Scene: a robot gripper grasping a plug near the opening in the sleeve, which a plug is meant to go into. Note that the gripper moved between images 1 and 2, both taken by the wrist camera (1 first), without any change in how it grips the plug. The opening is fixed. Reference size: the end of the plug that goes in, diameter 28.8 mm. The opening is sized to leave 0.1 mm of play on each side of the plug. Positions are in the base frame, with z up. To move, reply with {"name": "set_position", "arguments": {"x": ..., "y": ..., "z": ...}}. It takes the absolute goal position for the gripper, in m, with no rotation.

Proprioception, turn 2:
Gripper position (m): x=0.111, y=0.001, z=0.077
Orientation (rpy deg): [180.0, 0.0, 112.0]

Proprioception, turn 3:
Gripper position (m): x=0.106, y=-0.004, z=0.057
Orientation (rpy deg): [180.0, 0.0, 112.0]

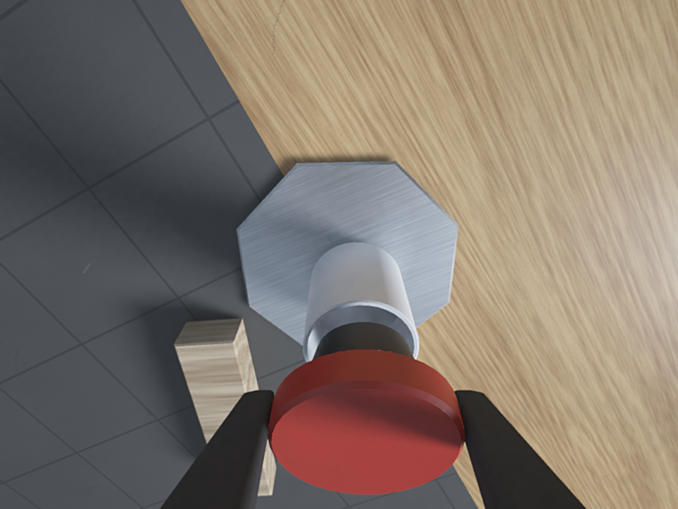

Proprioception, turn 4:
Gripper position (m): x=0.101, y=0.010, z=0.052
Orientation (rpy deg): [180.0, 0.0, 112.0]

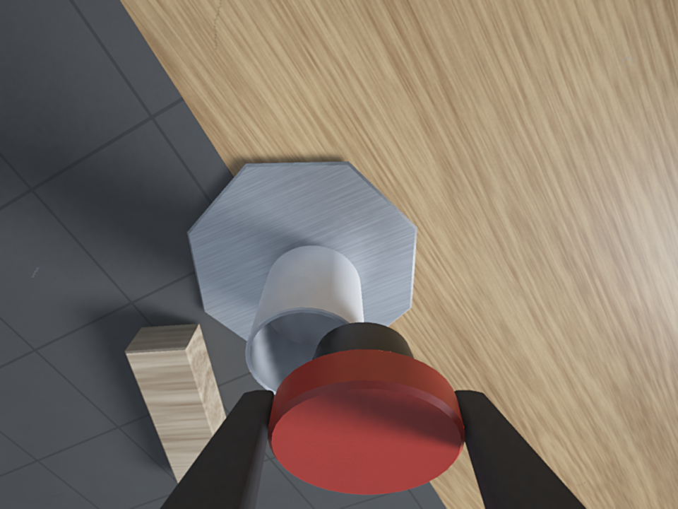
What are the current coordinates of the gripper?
x=0.101, y=0.010, z=0.052

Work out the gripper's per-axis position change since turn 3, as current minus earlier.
x=-0.005, y=0.014, z=-0.005

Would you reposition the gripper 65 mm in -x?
{"name": "set_position", "arguments": {"x": 0.036, "y": 0.010, "z": 0.052}}
